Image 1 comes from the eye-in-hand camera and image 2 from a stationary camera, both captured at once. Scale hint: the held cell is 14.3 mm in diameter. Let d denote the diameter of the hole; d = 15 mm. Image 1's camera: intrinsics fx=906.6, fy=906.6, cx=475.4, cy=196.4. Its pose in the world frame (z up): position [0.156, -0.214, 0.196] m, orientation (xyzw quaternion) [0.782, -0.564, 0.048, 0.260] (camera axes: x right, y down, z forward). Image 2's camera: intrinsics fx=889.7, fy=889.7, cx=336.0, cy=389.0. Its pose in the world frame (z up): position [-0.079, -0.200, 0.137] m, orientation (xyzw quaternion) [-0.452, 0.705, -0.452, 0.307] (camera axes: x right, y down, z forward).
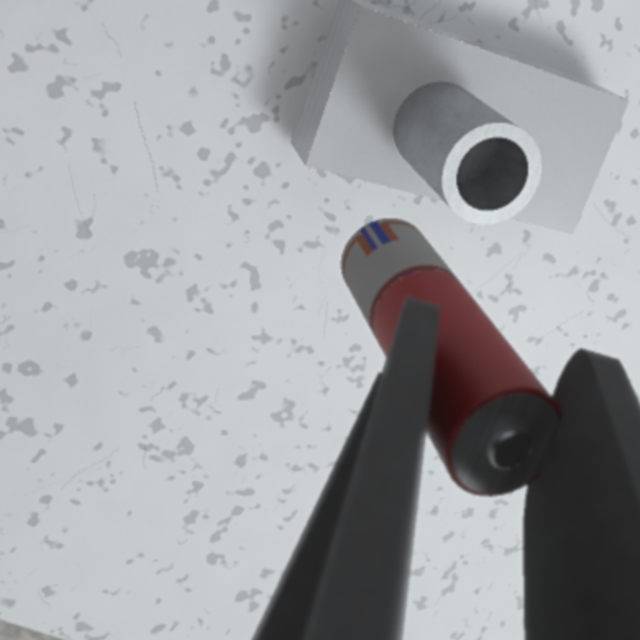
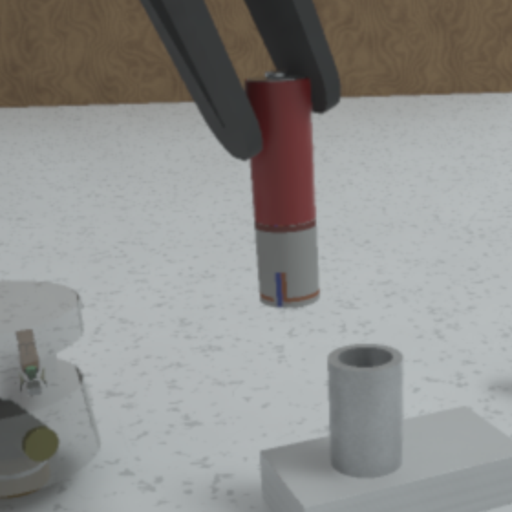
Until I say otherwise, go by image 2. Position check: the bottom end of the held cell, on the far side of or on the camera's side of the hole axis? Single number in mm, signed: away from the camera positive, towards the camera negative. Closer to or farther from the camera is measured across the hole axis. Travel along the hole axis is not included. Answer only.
-21.5

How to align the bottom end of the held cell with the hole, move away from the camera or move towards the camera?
Away

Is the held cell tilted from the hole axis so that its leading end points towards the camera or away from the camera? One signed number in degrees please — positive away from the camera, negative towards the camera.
0.3

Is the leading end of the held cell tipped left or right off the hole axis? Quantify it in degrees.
Right, 0.6°
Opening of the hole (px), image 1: (493, 174)
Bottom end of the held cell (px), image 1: (384, 259)
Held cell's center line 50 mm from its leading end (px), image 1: (507, 444)
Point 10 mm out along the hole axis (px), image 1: (514, 192)
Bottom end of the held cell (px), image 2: (289, 299)
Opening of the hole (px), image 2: (365, 357)
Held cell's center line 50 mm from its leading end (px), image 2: (276, 77)
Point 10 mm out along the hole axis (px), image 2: (364, 322)
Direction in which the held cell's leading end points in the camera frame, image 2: [0.03, 0.91, 0.41]
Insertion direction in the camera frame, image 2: [0.02, 0.92, 0.40]
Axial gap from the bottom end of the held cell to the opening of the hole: 23.8 mm
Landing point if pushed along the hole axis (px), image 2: (294, 391)
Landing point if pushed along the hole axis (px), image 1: (347, 204)
